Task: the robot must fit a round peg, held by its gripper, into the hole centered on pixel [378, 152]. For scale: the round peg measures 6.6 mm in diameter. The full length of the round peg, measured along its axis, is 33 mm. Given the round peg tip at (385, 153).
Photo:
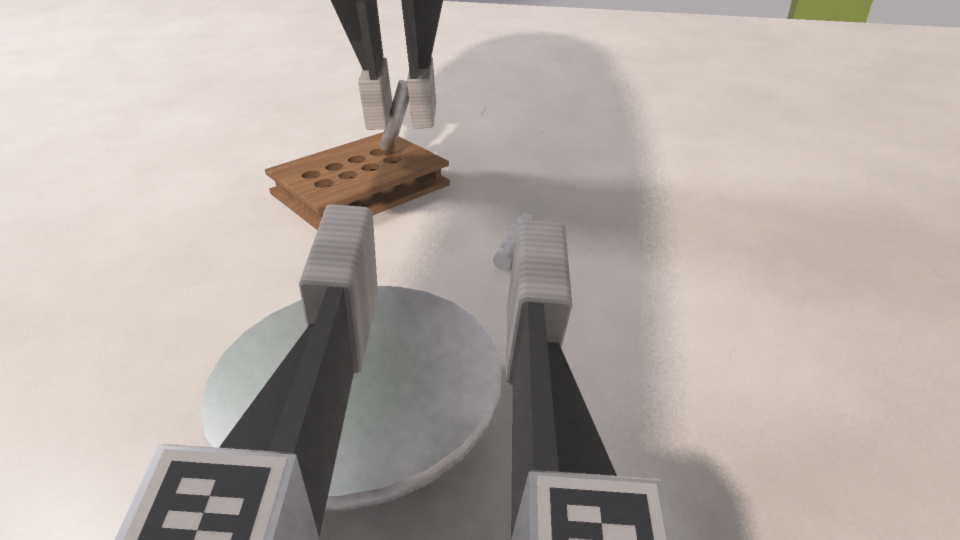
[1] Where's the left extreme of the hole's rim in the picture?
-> (369, 153)

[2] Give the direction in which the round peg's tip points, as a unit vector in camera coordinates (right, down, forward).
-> [-0.35, 0.79, 0.51]

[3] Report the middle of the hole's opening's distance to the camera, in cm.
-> 28.6 cm

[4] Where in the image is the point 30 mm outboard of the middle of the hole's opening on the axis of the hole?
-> (370, 86)

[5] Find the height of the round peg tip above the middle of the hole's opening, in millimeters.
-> 0.4

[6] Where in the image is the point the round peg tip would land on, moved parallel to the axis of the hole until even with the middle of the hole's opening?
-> (385, 154)

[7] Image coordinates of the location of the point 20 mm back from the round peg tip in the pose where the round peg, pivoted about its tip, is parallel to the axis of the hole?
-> (380, 109)

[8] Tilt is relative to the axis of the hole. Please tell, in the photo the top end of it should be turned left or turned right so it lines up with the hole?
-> left

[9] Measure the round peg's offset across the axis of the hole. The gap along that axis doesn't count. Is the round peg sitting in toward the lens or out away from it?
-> in

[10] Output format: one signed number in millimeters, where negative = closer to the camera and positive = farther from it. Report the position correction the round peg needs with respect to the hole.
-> 2.9
